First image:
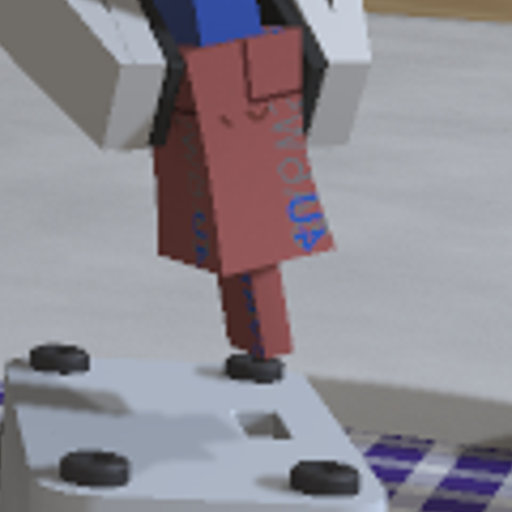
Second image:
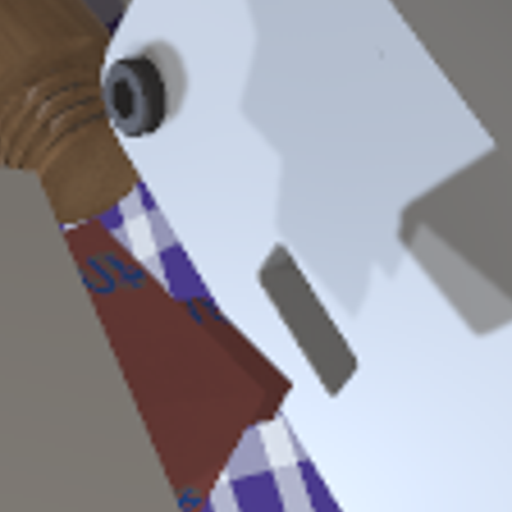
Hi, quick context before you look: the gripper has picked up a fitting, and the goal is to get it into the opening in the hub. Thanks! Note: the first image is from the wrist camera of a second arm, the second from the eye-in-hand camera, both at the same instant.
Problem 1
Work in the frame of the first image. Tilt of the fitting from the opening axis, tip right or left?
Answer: Right
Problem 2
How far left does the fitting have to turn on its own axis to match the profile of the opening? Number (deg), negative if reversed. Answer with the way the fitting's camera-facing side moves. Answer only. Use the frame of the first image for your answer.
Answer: +14
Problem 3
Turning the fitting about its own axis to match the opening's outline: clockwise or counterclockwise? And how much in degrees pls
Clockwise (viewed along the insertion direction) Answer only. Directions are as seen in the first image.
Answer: Clockwise, 14°
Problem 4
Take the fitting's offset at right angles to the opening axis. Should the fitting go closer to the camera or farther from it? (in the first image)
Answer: Closer
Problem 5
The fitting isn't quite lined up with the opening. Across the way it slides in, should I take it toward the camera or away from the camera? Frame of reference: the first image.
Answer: toward
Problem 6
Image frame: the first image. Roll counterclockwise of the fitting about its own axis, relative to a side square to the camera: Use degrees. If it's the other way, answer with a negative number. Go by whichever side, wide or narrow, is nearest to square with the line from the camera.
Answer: +21
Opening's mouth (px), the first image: (261, 423)
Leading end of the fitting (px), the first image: (260, 349)
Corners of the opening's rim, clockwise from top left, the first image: (231, 409), (275, 411), (292, 438), (247, 436)
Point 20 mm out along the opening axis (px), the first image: (278, 218)
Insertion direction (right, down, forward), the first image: [-0.06, 0.98, 0.21]
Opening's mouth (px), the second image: (305, 318)
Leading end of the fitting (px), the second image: (241, 357)
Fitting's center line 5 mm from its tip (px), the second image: (191, 364)
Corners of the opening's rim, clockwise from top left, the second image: (279, 240), (359, 364), (332, 398), (255, 275)
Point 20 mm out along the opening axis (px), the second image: (66, 383)
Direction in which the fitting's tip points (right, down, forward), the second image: [0.74, 0.01, 0.67]
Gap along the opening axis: 6.9 mm
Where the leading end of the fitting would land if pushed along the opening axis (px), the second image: (320, 335)
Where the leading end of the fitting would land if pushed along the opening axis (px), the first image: (255, 419)
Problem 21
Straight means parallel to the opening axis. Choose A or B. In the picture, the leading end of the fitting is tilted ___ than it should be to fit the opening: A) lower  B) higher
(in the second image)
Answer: A
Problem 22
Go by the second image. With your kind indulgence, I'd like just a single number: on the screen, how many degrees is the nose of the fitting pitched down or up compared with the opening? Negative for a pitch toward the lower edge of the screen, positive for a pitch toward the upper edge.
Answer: -5°
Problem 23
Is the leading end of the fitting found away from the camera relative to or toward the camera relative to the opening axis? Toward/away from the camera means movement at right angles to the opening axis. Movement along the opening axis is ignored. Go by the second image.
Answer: Toward
